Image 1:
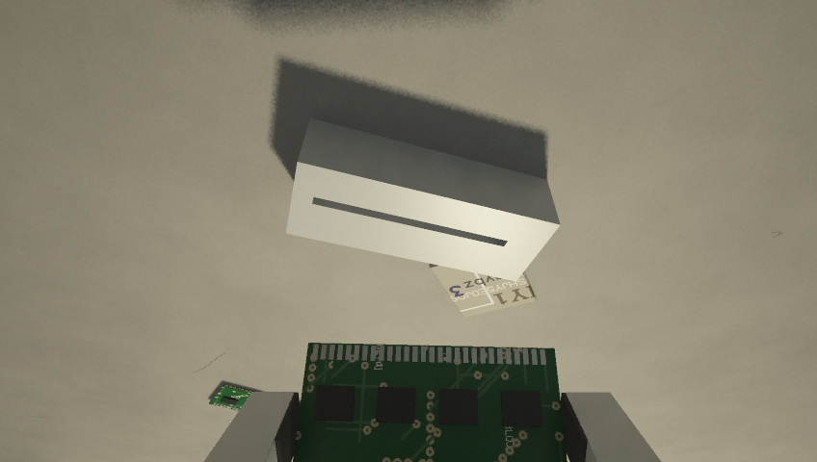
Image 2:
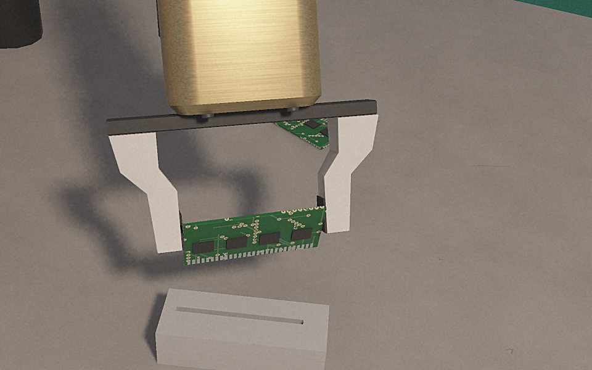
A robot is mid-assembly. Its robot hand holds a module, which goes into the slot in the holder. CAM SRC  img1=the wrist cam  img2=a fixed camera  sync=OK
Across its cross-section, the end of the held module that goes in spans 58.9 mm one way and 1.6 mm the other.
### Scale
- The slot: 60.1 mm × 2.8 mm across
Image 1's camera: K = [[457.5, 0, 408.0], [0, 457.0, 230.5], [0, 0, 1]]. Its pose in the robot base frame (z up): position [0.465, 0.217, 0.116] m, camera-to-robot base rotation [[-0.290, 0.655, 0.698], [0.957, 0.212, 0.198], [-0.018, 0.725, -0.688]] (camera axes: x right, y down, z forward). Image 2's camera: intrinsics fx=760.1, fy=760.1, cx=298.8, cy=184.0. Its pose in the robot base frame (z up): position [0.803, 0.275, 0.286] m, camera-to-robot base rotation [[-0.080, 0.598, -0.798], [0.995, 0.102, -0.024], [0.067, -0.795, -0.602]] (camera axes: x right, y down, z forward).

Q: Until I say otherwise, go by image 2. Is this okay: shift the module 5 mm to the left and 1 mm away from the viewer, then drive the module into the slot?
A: Not yet. Tilt the module's back end 2.1° to the left and 16.4° away from the viewer, pivoting on its leading end. Roll it 19.0° clockwise, as seen from its back end. Then make that move, and push it straight in.
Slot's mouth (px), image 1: (413, 223)
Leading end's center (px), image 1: (429, 345)
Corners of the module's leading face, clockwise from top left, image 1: (312, 342), (550, 347), (549, 349), (313, 344)
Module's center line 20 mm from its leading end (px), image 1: (428, 436)
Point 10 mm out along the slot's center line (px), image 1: (413, 248)
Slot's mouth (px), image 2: (239, 315)
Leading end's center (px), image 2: (251, 254)
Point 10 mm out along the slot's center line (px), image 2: (239, 300)
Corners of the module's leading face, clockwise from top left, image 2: (185, 262), (314, 244), (315, 247), (186, 265)
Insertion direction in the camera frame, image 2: [-0.07, 0.80, 0.60]
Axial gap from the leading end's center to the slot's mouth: 40 mm
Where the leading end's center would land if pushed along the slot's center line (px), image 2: (249, 317)
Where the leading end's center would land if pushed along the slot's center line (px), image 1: (427, 227)

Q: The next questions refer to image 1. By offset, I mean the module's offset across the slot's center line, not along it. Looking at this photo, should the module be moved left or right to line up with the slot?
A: It should be moved left.

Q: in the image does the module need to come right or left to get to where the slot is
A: left
